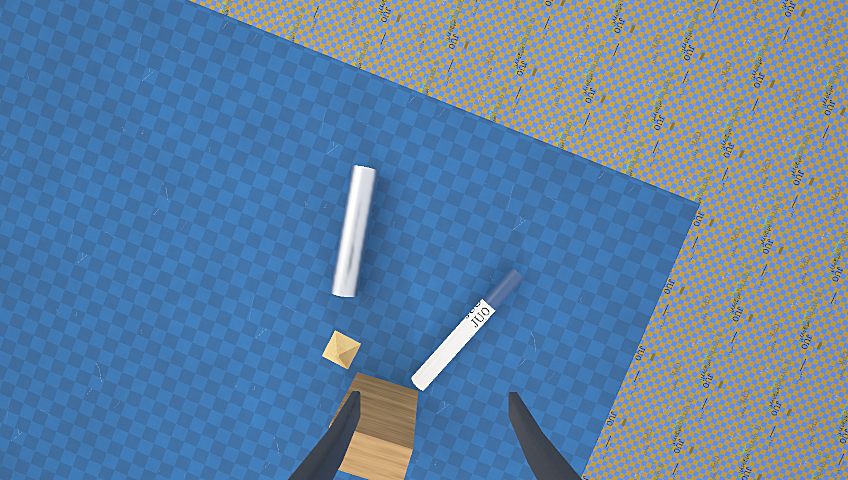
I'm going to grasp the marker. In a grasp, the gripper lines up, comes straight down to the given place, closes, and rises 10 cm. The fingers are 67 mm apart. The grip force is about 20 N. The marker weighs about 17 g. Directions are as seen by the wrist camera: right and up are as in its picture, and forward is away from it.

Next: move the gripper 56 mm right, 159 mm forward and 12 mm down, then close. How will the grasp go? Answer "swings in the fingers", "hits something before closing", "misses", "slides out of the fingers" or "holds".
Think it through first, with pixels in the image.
Open fingertips: [452, 332] and [524, 332]
Their height above the table: 7 mm
Way in: a finger hits the marker at [452, 341].
Answer: hits something before closing

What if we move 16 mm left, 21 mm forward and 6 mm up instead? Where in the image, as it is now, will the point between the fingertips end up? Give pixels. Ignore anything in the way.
[401, 372]

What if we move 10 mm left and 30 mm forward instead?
[414, 376]

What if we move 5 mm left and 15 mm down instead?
[423, 438]
